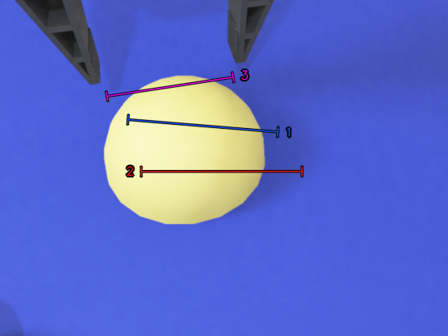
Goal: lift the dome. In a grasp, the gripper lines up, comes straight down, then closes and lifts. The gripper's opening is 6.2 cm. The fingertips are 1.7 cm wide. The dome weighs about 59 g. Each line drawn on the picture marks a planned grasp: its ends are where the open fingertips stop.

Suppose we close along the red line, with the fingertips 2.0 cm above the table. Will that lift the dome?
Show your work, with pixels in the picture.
Open fingertips: (141, 171) and (302, 171)
Way in: a finger hits the dome at (139, 139).
Answer: No.
